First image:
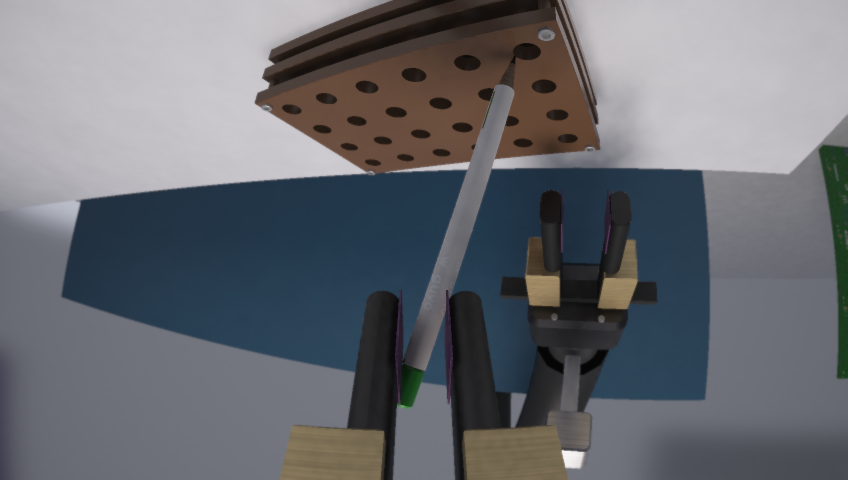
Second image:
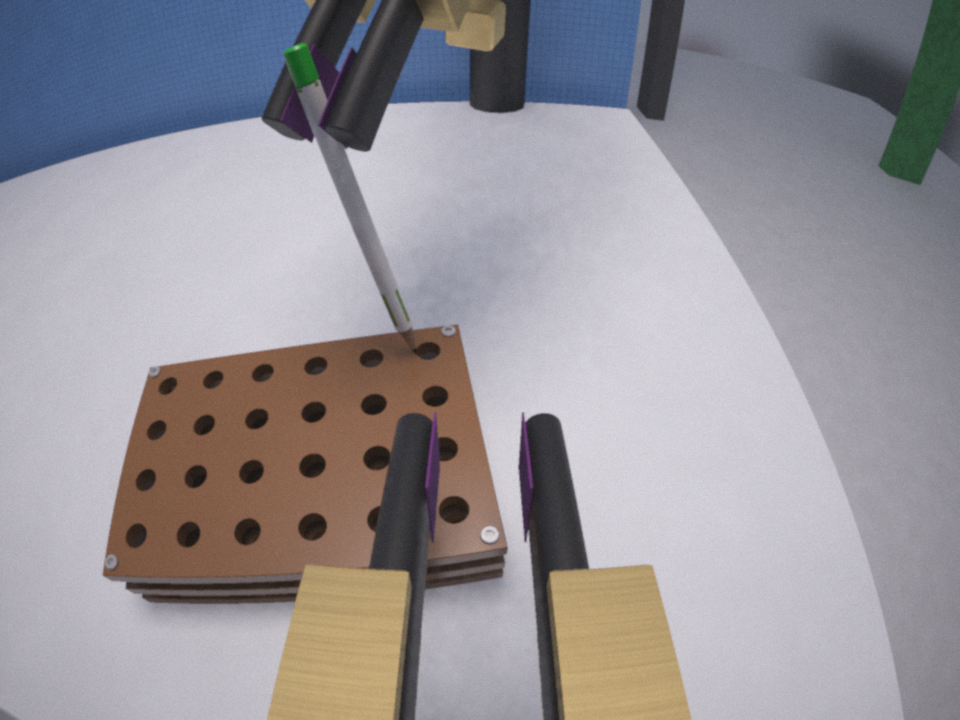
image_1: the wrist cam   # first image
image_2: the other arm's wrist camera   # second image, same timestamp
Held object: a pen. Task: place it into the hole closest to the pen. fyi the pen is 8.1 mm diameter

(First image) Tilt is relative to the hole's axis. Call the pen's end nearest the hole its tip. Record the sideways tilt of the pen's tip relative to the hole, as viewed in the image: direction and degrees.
Right, 13°
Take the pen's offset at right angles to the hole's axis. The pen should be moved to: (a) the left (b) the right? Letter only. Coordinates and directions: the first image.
b
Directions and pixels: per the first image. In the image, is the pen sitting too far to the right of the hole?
No
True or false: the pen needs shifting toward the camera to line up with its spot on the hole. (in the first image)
True
